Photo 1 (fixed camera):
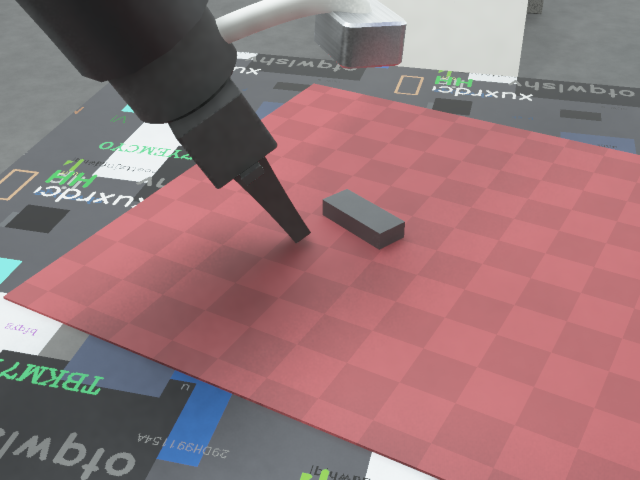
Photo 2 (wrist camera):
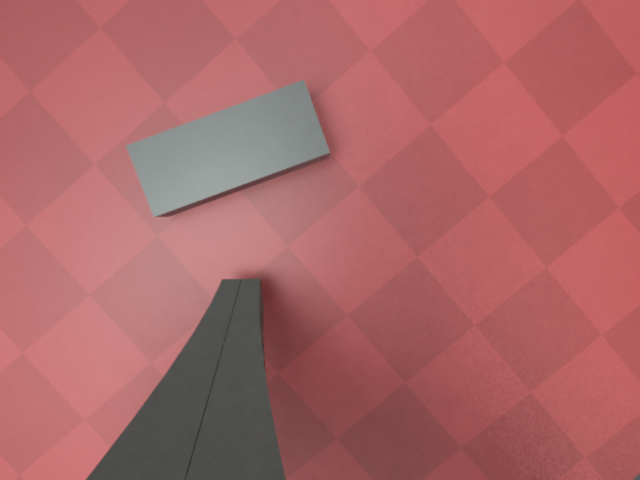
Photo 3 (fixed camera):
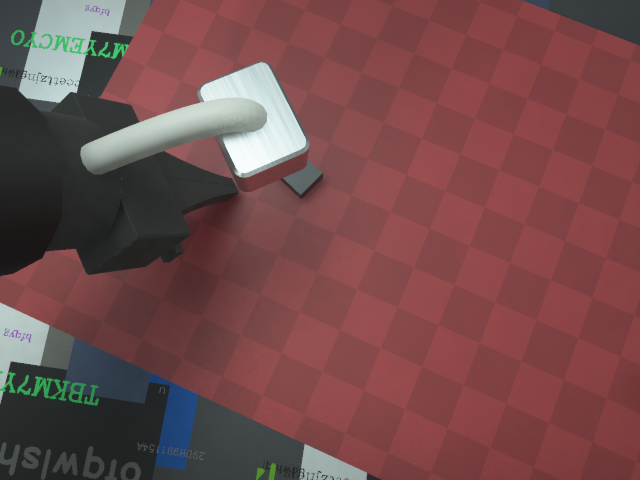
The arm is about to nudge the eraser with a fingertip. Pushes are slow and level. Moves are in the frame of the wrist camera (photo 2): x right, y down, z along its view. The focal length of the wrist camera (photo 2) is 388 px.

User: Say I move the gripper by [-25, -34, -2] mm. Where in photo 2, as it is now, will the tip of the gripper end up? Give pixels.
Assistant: [160, 181]

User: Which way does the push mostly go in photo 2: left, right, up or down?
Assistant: up

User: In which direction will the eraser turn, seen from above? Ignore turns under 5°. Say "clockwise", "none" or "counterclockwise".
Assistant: clockwise

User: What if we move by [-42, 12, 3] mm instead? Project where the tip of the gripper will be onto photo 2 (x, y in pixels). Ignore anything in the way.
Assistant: [112, 327]

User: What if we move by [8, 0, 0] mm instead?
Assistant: [271, 290]

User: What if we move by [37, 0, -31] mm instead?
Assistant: [379, 308]

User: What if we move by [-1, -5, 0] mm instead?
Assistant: [241, 274]
